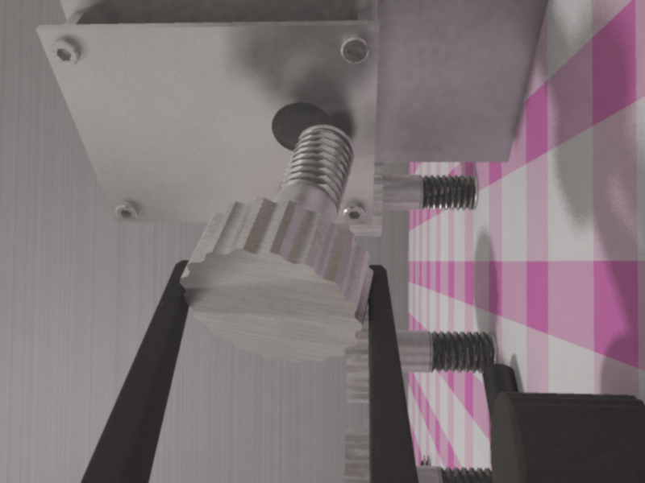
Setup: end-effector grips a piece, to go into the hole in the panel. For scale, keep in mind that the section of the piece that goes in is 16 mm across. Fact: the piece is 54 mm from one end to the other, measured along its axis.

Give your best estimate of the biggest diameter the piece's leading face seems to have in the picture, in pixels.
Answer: 54

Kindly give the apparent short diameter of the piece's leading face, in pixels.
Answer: 42

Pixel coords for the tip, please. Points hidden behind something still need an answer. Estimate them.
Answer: [326, 147]

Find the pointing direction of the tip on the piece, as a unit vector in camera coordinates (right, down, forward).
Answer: [0.22, -0.73, 0.65]

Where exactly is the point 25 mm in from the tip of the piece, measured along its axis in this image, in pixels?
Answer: [304, 212]

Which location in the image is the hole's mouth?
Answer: [302, 128]

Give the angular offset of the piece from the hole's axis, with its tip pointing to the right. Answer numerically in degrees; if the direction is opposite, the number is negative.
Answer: 10

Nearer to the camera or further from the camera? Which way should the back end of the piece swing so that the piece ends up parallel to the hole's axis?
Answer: nearer

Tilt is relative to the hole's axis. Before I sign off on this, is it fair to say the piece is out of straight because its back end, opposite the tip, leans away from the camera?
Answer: Yes

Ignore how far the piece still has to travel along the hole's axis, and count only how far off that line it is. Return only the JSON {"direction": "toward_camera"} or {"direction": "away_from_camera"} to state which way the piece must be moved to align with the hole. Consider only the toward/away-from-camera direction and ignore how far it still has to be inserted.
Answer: {"direction": "toward_camera"}

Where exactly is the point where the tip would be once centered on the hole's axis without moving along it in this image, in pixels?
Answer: [301, 136]

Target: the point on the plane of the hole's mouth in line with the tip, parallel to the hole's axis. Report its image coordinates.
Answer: [327, 140]

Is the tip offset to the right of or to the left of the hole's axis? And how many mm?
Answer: 7.0 mm right

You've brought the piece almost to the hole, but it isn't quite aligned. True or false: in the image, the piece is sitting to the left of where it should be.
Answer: False

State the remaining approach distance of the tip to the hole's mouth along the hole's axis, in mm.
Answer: 3.3 mm

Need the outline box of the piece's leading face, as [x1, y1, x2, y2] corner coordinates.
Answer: [300, 125, 353, 168]

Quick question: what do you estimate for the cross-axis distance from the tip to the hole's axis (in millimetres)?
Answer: 7.6
